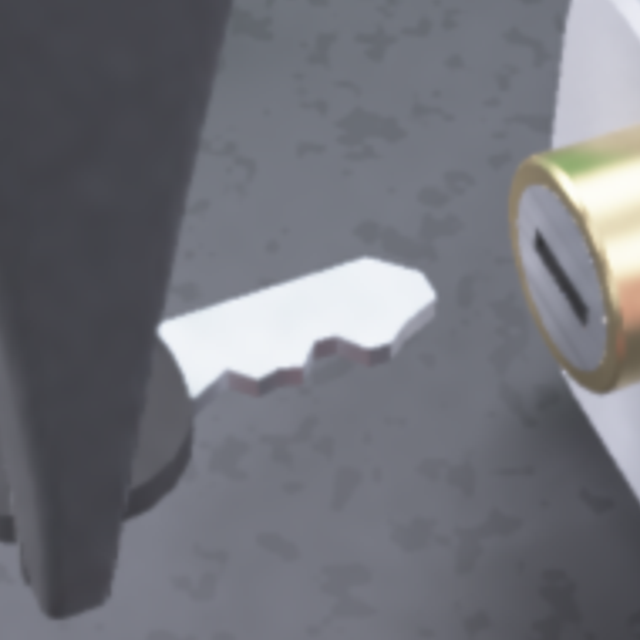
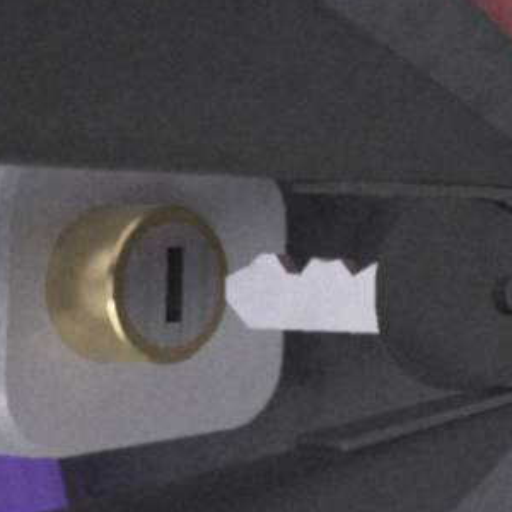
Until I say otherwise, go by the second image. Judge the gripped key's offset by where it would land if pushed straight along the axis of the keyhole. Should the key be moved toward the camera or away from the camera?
away from the camera
